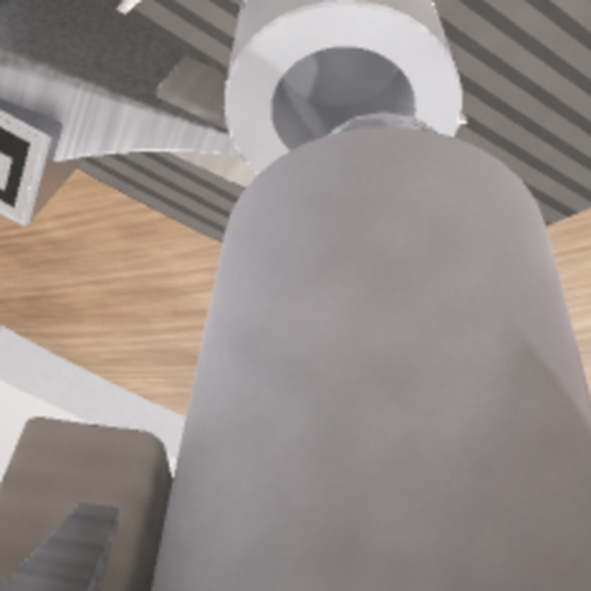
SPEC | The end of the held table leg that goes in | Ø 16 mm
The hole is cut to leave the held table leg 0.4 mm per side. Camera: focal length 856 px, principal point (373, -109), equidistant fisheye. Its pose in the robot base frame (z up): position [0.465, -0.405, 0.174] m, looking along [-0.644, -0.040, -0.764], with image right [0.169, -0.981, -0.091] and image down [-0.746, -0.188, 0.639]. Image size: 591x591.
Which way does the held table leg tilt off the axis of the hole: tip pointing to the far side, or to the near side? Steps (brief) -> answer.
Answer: Tip at (383, 173)
30 mm back along its center line: (388, 377)
If it were straight, that would be at (414, 384)
The difference has a component of 9.0 px to the near side
At about 8.14 px/mm, that's 9.0 / 8.14 = 1.1 mm
Its back end leans asin(1.1 / 30) = 2° that way, so its tip points to the far side
So: far side
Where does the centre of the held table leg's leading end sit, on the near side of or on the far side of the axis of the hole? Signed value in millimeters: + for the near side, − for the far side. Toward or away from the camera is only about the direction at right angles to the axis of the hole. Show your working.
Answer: Tip at (383, 173), hole at (343, 111)
Gap along the axis ≈ 11.0 mm
Pushed straight in, it lands at (376, 120)
Its miss has a component of 12.9 px to the far side
Scale that way ≈ 7.29 px/mm
Offset = 12.9 / 7.29 = 1.8 mm
So: -1.8
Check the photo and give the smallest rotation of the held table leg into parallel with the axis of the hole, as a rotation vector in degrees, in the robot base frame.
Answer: [4, -1, -2]
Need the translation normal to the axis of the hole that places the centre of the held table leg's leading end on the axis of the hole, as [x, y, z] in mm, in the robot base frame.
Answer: [0.8, 4.0, 0.0]
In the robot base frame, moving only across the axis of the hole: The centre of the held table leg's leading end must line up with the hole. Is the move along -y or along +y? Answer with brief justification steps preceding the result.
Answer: Move right ≈ -3.6 mm, along [0.22, -0.96, -0.19]
Move to the far side ≈ -1.8 mm, along [-0.88, -0.27, 0.39]
y: -3.6 × -0.96 + -1.8 × -0.27 = 3.9 mm
So: +y
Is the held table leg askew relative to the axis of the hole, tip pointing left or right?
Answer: right
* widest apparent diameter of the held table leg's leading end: 137 px
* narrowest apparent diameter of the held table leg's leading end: 112 px
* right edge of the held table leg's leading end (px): (451, 167)
